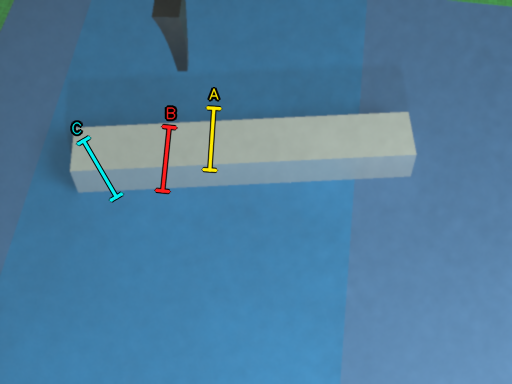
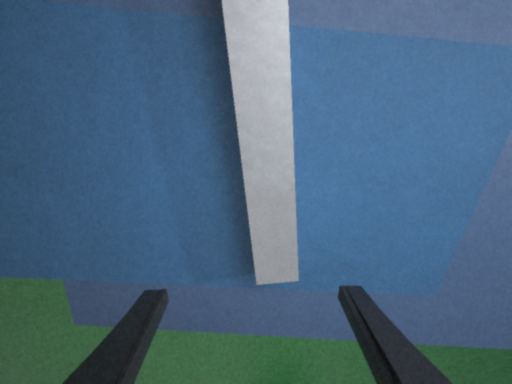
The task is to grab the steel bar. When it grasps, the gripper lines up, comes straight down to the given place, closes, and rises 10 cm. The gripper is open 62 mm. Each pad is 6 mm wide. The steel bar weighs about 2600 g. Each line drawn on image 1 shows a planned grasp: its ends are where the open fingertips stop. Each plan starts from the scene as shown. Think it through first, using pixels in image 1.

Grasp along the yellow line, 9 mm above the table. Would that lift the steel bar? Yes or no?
Open fingertips: (209, 169) and (213, 108)
Way in: a finger hits the steel bar at (211, 156).
Answer: No

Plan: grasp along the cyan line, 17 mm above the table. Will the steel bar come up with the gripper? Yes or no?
Open fingertips: (83, 140) and (116, 197)
Way in: a finger hits the steel bar at (76, 131).
Answer: No
